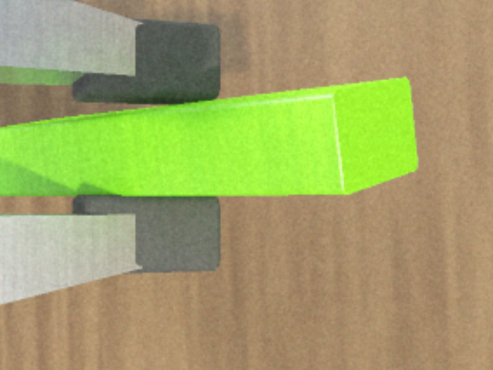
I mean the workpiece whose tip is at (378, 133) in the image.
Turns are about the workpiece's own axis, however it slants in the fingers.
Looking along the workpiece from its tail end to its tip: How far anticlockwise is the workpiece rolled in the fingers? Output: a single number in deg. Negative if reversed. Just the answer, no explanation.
-11

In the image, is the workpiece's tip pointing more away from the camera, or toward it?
toward

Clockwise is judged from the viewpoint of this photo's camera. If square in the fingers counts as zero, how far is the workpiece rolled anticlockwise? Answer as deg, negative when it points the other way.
11
